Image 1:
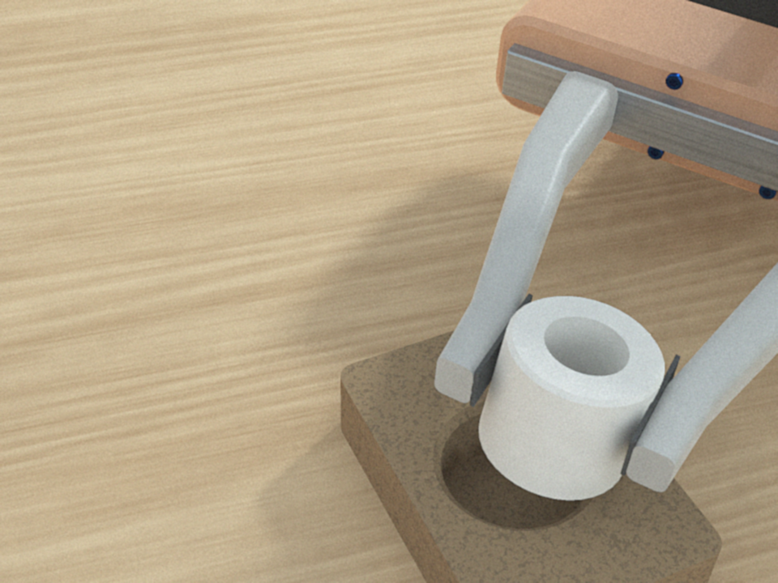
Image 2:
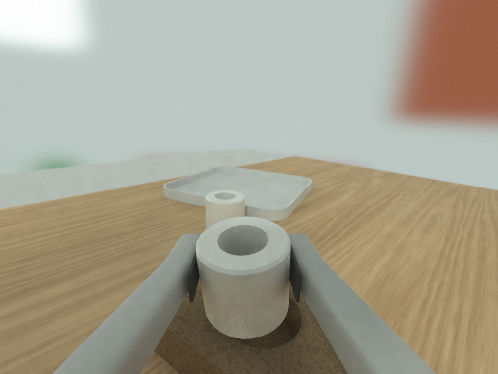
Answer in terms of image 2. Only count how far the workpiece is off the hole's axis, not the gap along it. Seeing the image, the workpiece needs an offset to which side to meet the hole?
The right
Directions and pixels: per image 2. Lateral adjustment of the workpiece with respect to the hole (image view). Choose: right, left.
Right
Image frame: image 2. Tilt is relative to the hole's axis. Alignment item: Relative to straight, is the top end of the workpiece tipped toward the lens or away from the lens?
The top end is tipped 7° toward the lens.
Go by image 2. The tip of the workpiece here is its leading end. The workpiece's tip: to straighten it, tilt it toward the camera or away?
Toward, by 7°.
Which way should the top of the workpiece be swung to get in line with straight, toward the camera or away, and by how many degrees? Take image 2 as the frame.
Away from the camera, 7°
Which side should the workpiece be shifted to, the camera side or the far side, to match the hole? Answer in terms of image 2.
The far side, 4.2 mm.
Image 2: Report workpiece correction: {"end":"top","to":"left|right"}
{"end":"top","to":"right"}
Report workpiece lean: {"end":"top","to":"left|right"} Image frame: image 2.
{"end":"top","to":"left"}
